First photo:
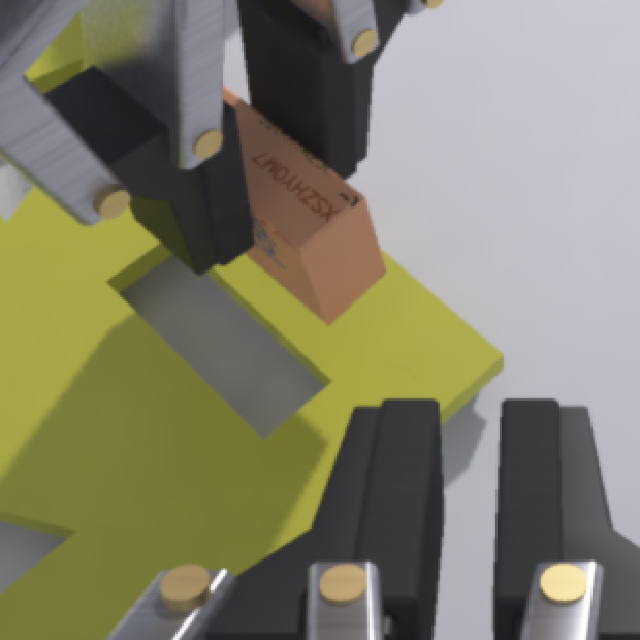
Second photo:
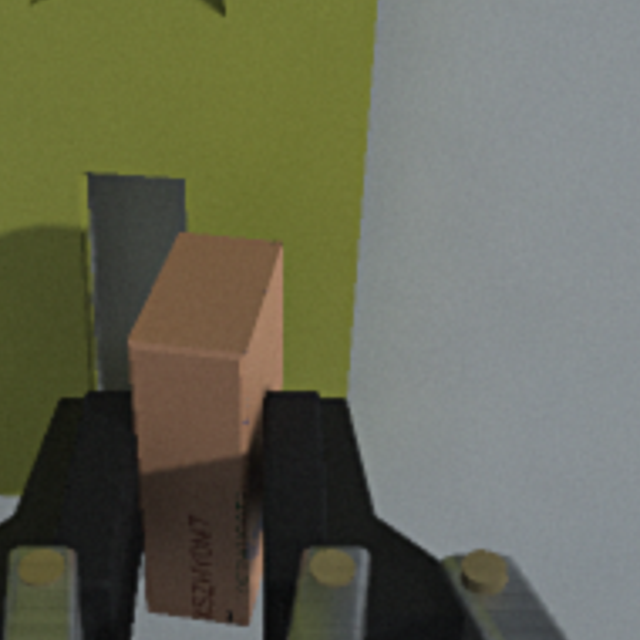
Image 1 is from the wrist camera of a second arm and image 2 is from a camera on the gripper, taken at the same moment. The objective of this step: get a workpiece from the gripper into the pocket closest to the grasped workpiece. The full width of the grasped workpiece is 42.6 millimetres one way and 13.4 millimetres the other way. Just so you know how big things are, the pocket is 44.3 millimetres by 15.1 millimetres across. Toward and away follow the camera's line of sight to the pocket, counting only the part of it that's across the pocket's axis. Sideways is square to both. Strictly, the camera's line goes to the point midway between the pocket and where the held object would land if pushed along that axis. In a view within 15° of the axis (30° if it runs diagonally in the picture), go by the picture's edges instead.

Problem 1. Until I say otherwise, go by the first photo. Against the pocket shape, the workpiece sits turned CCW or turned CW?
CCW
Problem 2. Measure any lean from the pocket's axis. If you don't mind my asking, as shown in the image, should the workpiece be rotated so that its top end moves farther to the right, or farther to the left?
Its top end should move 5° farther to the right.
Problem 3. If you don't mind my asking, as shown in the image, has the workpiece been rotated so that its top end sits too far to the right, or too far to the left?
Its top end sits 5° too far to the left.
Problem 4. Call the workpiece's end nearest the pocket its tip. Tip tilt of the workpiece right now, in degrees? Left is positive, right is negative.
-5°
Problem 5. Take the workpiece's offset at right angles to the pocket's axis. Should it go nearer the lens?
Yes
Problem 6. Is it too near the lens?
No
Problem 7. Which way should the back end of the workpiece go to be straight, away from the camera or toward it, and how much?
Away from the camera, 2 degrees.
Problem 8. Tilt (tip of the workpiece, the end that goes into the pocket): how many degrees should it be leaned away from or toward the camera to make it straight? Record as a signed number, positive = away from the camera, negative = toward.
-2°
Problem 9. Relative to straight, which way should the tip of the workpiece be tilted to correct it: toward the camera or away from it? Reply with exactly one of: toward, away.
toward
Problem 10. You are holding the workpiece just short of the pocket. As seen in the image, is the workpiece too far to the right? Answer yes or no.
Yes
